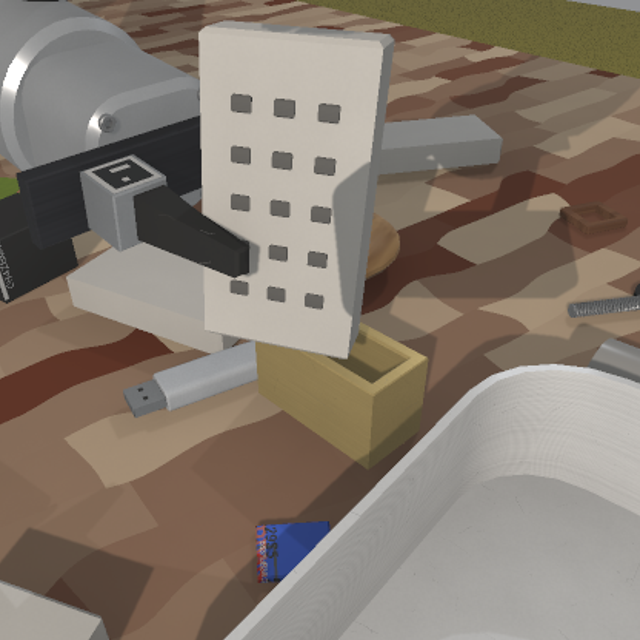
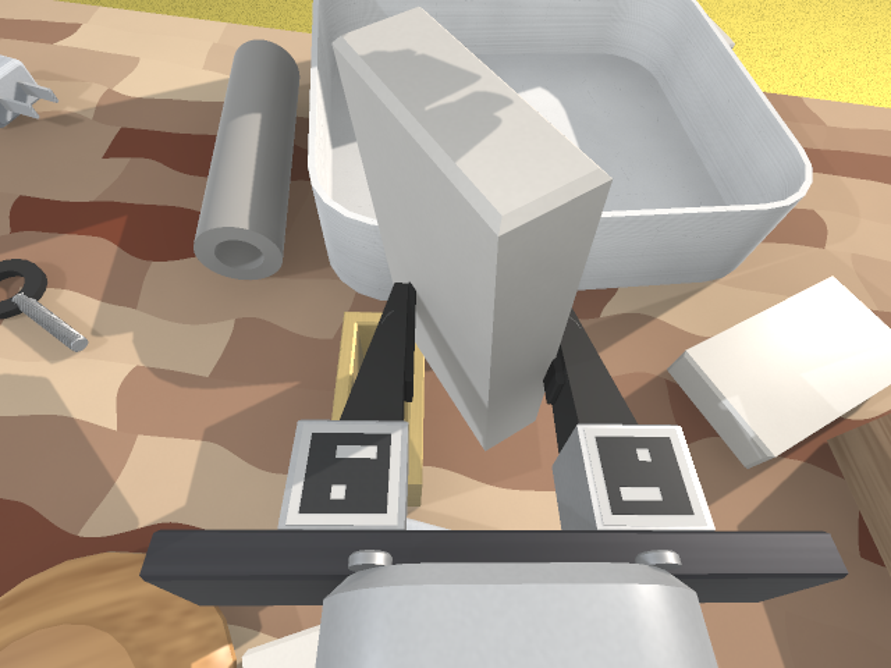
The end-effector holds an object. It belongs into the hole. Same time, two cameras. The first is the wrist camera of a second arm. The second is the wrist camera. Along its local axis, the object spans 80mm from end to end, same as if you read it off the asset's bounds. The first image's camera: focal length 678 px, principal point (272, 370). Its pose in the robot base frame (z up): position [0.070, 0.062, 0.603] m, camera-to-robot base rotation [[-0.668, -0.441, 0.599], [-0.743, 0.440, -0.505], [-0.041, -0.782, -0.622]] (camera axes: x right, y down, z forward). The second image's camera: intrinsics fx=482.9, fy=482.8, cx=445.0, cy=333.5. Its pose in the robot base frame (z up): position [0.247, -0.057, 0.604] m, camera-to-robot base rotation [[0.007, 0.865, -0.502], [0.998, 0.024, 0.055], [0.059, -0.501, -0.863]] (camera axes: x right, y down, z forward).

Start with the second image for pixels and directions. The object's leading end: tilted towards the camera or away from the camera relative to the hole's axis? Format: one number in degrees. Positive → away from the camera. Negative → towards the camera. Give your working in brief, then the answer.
If it were straight, the object would be seen about 26° from end-on
It's seen about 25° from end-on
Its back end leans 26 - 25 = 1° towards the camera, so its leading end points away from the camera
Answer: 1
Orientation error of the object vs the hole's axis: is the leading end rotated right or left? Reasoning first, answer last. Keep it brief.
Leading end at (465, 371)
50 mm back along its center line: (460, 251)
If it were straight, that would be at (492, 249)
The difference has a component of 31.8 px left
At about 5.6 px/mm, that's 31.8 / 5.6 = 5.7 mm
Its back end leans asin(5.7 / 50) = 7° that way, so its leading end points right
Answer: right
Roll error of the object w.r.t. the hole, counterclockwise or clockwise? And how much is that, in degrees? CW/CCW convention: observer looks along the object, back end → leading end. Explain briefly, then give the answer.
Across its leading end, its midline runs from (445, 382) to (485, 360)
Matched to the hole, that would run from (442, 372) to (488, 370)
So it's rolled about 30° counterclockwise
Answer: counterclockwise, 30°
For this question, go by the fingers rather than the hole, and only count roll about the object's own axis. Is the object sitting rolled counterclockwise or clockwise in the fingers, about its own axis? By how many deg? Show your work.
Across its leading end, its midline runs from (445, 382) to (485, 360)
Square in the fingers, that would run from (442, 372) to (488, 370)
So it's rolled about 30° counterclockwise
Answer: counterclockwise, 30°
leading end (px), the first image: (281, 335)
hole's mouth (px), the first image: (337, 339)
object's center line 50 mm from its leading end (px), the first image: (290, 164)
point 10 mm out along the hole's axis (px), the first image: (337, 313)
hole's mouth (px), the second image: (379, 389)
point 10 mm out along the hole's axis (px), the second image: (377, 374)
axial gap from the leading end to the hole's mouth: 13.5 mm
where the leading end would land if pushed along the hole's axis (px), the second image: (461, 391)
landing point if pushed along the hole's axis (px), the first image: (283, 371)
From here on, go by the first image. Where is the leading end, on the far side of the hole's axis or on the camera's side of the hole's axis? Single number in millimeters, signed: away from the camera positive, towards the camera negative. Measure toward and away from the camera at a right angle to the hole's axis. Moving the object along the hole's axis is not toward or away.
-16.4
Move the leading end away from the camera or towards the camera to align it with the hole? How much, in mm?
away, 16.4 mm
